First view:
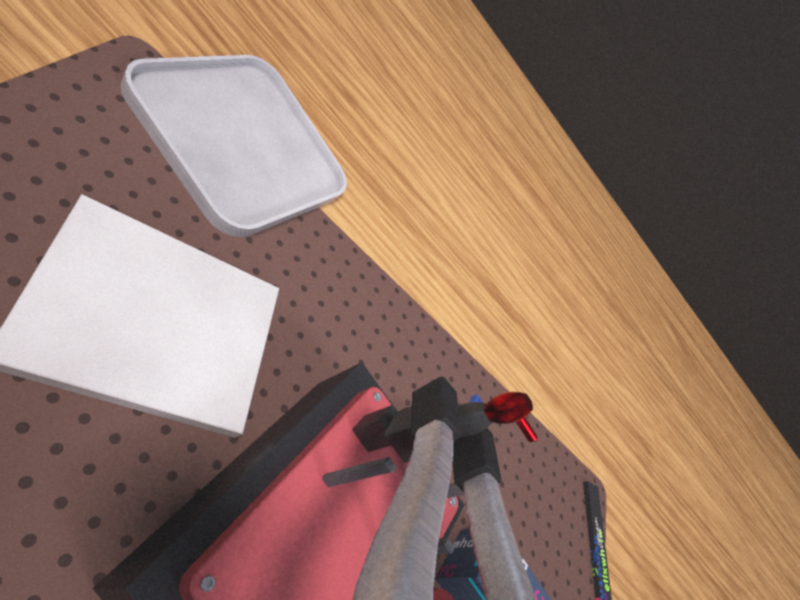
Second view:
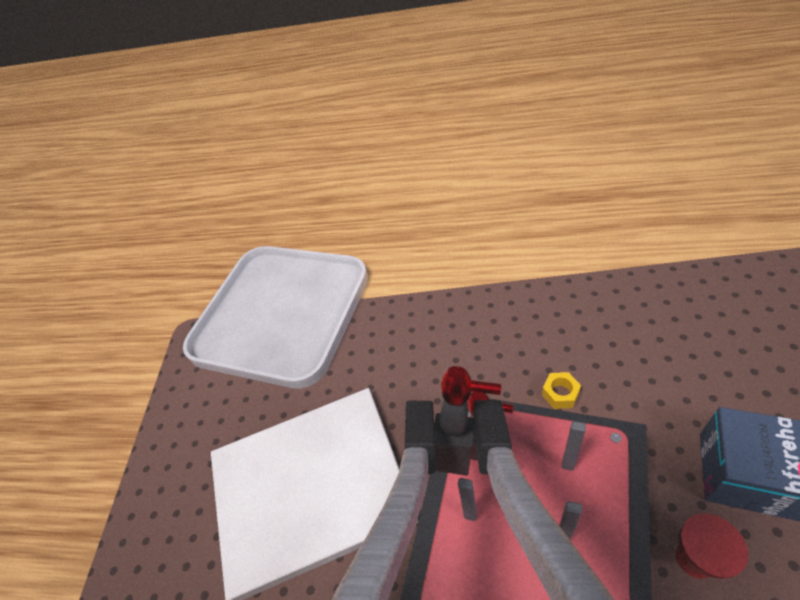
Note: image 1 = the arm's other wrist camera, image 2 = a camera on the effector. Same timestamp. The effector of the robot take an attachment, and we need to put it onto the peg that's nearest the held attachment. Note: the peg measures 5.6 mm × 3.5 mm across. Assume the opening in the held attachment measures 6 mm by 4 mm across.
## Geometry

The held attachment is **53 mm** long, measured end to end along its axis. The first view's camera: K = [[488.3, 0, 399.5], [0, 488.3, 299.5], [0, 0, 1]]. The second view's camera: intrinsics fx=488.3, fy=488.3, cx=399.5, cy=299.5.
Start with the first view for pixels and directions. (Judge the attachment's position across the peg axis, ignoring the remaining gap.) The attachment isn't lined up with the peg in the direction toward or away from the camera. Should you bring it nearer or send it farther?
Nearer
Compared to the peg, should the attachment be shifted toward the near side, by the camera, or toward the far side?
Toward the near side, 2.1 mm.
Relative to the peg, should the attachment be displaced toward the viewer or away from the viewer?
Toward the viewer
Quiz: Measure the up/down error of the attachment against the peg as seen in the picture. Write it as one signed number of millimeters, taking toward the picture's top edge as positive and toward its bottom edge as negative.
+8.0 mm
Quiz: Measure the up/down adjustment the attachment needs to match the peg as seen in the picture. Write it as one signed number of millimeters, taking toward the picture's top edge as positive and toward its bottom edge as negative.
-8.0 mm
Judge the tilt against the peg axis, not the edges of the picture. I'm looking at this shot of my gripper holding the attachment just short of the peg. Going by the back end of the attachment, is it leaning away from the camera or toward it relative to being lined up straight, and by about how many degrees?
Away from the camera, 9°
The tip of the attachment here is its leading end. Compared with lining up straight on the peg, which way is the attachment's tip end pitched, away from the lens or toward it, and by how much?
Toward the lens, 9°
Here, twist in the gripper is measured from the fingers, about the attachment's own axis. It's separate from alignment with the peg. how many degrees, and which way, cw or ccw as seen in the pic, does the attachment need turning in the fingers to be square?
9° ccw
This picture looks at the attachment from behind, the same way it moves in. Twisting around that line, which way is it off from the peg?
Counterclockwise.
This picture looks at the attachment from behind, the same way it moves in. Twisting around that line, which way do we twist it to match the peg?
Clockwise.
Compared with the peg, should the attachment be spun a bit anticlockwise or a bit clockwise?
clockwise
